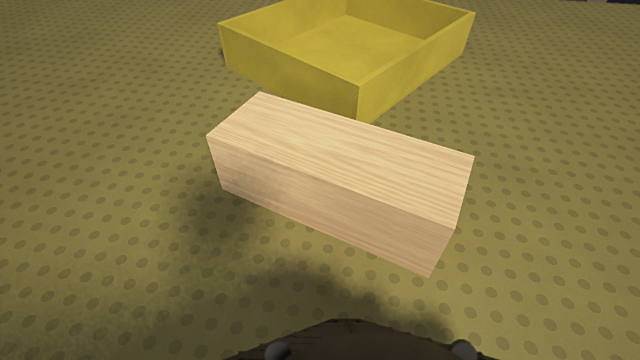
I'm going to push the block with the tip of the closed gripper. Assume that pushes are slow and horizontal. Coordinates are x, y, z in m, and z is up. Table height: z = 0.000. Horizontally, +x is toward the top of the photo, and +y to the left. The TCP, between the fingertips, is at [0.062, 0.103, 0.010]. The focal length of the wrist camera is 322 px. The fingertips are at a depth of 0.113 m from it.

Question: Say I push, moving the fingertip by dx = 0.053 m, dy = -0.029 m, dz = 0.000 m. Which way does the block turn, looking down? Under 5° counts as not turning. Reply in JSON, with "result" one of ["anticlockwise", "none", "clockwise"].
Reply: {"result": "anticlockwise"}

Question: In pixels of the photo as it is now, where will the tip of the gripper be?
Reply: [401, 211]

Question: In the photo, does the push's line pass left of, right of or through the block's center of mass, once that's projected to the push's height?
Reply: Right of it
